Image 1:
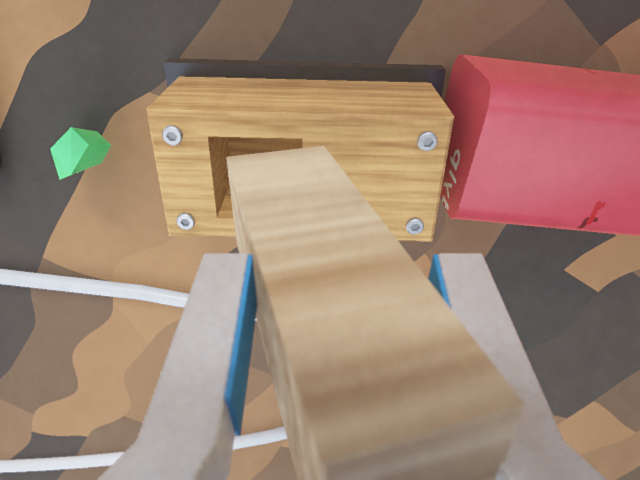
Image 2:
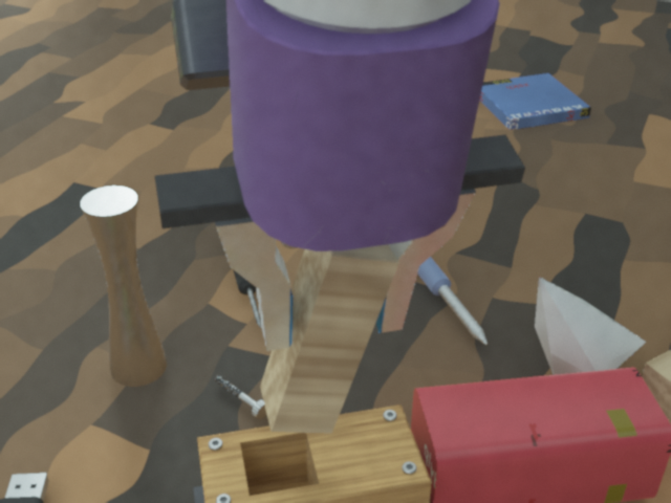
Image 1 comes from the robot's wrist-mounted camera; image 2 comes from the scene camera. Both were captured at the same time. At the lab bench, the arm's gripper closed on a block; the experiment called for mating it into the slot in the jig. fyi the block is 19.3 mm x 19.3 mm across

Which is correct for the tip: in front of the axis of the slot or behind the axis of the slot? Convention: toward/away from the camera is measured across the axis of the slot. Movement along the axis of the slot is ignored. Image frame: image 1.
in front
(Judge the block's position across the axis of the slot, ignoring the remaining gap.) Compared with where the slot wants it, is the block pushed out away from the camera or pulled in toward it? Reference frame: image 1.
Pulled in
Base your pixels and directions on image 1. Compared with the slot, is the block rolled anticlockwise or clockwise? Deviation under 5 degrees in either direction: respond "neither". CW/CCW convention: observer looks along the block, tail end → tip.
neither
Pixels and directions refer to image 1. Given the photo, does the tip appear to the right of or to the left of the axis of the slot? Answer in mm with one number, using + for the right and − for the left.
+5.2
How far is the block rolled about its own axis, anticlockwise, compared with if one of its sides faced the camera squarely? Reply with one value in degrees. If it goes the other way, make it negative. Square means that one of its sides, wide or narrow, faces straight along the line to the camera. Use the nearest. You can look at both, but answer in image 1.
-19
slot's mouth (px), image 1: (257, 180)
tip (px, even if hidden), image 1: (278, 194)
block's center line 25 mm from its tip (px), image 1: (310, 262)
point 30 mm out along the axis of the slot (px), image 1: (238, 250)
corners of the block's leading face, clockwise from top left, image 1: (228, 157), (321, 147), (321, 226), (237, 238)
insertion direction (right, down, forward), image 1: [0.00, -0.54, 0.84]
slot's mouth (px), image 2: (278, 462)
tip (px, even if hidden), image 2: (295, 410)
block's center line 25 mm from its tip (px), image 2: (317, 349)
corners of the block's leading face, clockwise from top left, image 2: (261, 388), (316, 390), (329, 433), (272, 431)
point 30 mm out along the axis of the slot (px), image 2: (275, 394)
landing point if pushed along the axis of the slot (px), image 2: (296, 447)
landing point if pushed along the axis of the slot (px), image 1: (284, 161)
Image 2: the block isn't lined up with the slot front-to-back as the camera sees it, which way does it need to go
forward, toward the camera
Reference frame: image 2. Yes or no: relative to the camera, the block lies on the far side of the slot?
Yes
